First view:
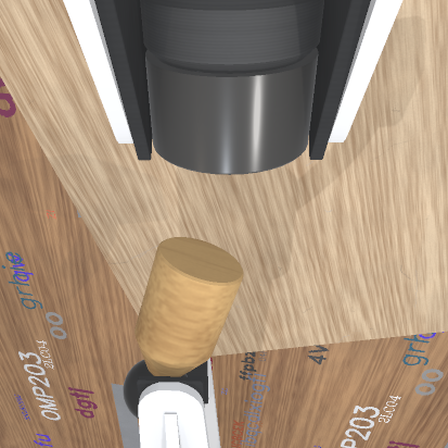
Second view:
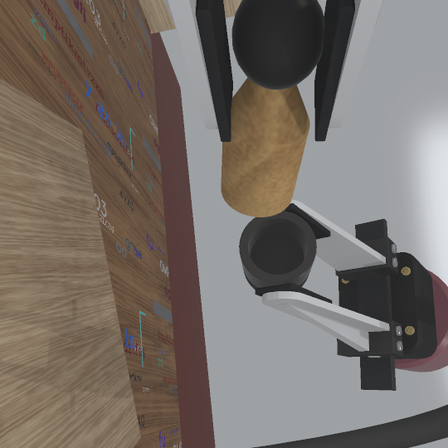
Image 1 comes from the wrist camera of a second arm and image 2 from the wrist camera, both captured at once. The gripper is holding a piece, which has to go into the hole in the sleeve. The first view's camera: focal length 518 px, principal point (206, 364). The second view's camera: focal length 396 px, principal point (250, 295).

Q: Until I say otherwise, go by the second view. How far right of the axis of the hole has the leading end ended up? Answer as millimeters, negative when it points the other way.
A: -7
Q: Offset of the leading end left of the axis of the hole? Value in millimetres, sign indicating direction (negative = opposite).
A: 7
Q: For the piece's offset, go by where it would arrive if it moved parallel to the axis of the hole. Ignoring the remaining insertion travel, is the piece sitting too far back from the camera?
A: Yes.
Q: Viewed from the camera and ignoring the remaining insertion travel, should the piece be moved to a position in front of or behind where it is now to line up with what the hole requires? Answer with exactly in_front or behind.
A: in_front
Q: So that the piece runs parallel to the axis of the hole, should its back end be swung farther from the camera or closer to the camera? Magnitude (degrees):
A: 19° closer
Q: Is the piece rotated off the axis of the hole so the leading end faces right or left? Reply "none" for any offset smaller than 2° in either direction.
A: Left
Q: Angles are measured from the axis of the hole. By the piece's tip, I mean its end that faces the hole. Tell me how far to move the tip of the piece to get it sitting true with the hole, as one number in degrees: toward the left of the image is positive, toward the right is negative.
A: -8°
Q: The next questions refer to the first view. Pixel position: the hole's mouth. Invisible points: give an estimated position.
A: (230, 141)
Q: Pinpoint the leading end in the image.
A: (201, 258)
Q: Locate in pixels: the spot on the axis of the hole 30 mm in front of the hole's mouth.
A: (228, 279)
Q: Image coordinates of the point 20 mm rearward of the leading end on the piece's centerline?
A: (178, 328)
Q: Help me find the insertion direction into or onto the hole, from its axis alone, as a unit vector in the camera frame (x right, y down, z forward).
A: [-0.02, -0.71, -0.70]
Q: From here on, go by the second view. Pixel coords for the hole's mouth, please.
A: (277, 245)
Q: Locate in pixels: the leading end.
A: (256, 191)
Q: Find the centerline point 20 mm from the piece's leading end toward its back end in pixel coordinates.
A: (265, 131)
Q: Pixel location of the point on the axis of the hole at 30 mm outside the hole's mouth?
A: (279, 209)
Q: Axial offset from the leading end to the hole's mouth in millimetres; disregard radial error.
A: 29 mm
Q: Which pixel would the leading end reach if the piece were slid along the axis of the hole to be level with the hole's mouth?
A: (259, 229)
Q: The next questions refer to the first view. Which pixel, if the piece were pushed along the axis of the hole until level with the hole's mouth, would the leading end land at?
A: (198, 128)
